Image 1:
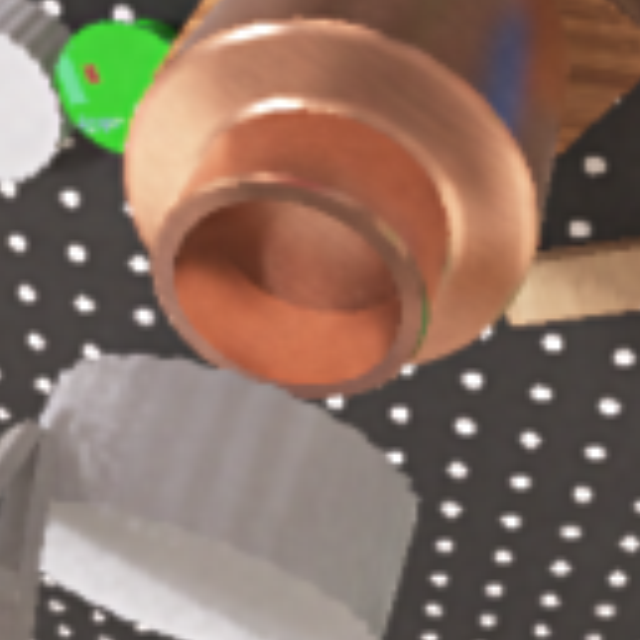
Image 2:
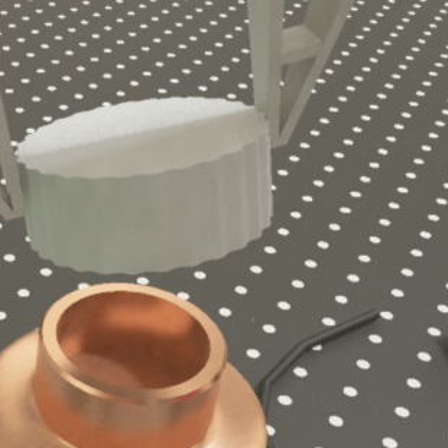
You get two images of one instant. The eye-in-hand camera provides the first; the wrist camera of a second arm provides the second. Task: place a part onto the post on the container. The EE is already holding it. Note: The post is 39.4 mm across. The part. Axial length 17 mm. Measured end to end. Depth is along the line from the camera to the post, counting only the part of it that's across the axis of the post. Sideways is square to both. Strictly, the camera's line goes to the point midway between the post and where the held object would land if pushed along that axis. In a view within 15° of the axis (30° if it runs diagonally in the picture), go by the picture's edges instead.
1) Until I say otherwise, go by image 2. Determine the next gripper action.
Swing the part's back end 14° right and 8° towards the camera, pivoting on its leading end. Move the part 0.09 cm right and 0.16 cm away from the camera. Then guide it straight on.
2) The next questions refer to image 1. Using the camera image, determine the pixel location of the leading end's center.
[232, 460]
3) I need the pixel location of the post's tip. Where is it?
[284, 298]
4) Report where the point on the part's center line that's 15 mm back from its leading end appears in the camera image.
[191, 576]
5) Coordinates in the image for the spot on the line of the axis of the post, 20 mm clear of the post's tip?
[240, 400]
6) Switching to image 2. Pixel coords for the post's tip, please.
[132, 336]
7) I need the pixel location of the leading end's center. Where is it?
[146, 221]
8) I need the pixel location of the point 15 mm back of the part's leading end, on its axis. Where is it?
[139, 145]
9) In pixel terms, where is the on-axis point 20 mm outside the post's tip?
[145, 258]
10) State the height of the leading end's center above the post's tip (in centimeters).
2.94 cm
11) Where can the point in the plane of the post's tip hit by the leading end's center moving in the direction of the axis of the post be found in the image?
[127, 340]
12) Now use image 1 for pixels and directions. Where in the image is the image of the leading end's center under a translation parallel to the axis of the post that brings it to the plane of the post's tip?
[297, 302]
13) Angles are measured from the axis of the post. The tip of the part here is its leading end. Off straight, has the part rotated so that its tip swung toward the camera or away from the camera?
Toward the camera
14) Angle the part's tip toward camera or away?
away
